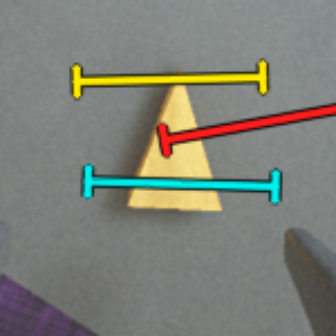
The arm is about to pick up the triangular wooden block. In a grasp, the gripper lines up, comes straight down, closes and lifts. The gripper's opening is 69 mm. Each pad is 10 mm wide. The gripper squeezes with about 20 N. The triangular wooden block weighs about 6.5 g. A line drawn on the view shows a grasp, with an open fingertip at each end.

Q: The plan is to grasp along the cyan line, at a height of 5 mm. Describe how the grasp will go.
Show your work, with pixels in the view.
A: Open fingertips: [88, 181] and [275, 186]
Way in: clear.
The fingers overlap it by 8 mm from their tips.
Width at the pads: 31 mm
Once gripped, the pads press on it about 20° from head-on.
Weight: about 6.5 g
Center of mass: [175, 157], 11 mm horizontally from the middle of where it's gripped
The pads can hold that.
Answer: It's held firmly, and lifts cleanly.
